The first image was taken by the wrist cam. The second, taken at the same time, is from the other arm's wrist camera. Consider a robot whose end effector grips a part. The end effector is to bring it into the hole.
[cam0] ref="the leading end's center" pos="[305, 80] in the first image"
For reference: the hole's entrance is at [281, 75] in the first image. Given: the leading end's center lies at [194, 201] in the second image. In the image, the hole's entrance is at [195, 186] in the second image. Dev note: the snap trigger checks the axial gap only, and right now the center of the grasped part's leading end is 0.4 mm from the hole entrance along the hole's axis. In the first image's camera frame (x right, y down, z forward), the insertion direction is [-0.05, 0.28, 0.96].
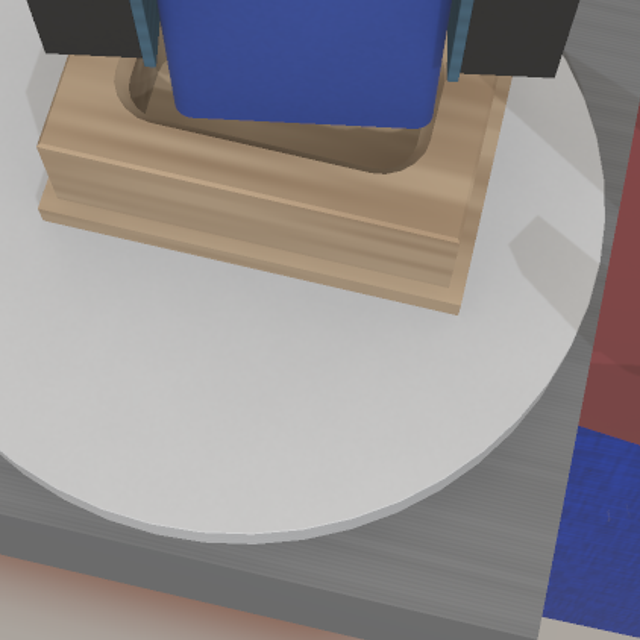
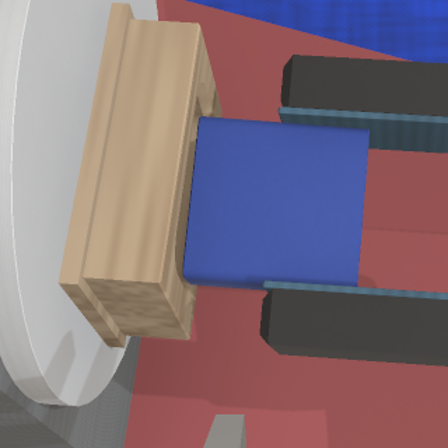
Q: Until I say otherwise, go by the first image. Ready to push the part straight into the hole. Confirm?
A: No. Turn the part 11.4° clockwise, as seen from its rear end. Shift the part 3.0 mm left. Then push it straight in.
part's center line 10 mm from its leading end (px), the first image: [305, 29]
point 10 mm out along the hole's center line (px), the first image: [278, 26]
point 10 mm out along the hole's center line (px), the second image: [247, 189]
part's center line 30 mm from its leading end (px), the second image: [351, 213]
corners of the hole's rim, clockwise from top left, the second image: [201, 81], [213, 125], [189, 289], [174, 257]
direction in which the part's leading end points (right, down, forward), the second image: [-1.00, -0.08, 0.01]
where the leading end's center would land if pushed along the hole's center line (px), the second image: [193, 200]
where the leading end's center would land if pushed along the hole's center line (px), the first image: [305, 82]
